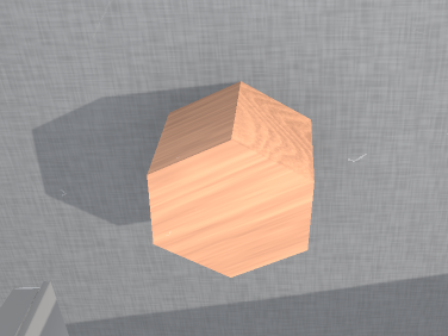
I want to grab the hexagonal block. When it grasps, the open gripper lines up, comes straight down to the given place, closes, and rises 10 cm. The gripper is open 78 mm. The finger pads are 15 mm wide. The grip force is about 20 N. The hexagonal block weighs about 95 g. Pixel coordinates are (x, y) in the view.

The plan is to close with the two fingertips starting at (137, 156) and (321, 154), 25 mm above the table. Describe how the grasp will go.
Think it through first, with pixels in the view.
Way in: clear.
The fingers overlap it by 18 mm from their tips.
Width at the pads: 65 mm
Once gripped, the pads press on it head-on.
Weight: about 95 g
Center of mass: (235, 179), 16 mm horizontally from the middle of where it's gripped
The pads can hold that.
Answer: It's held firmly, and lifts cleanly.
